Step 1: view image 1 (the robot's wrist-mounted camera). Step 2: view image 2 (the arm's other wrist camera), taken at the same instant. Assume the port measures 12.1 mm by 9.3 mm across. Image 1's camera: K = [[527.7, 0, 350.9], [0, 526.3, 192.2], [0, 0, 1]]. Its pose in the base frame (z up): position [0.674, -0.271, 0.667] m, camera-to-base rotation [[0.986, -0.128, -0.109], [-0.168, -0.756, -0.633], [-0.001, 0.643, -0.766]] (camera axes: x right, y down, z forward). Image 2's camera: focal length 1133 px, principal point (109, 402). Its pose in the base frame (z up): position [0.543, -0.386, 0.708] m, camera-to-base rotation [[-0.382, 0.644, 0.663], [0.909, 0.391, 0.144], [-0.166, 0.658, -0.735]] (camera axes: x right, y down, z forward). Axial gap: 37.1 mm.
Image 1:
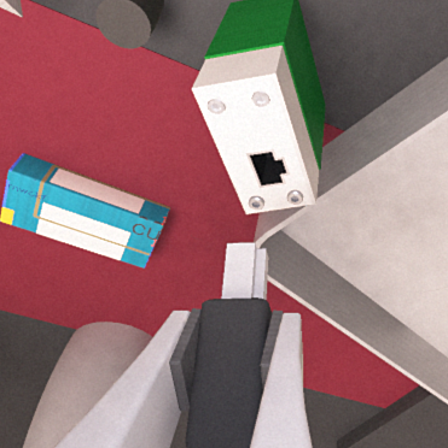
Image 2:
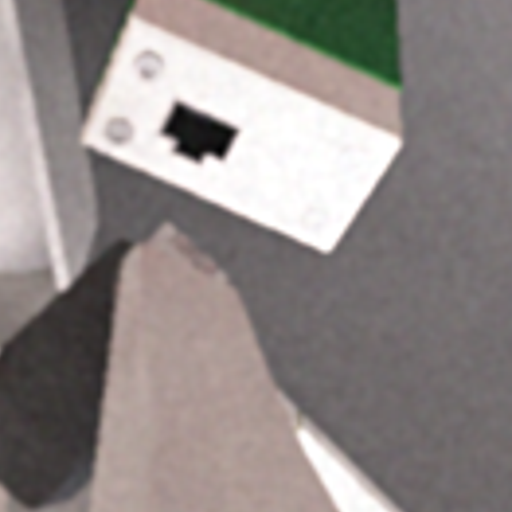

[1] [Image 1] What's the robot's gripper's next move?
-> Swing the held plug's rear end 6.6 deg left and 16.3 deg towards the camera, pivoting on its tip. Roll it 11.1 deg counterclockwise, as seen from its rear end. Shift the held plug 1 mm right and 2 mm away from the camera. Then slide it straight in.
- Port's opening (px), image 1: (266, 169)
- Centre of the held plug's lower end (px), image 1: (245, 253)
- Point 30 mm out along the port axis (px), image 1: (252, 238)
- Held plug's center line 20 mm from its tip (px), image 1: (238, 332)
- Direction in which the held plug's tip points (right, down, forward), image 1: [-0.04, -0.84, 0.54]
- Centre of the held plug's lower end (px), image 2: (185, 264)
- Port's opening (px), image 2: (200, 131)
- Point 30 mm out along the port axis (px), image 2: (178, 231)
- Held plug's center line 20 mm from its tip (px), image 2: (126, 328)
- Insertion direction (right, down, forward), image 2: [0.17, -0.66, 0.73]
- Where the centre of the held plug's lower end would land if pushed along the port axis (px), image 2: (212, 136)
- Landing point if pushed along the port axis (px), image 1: (264, 163)
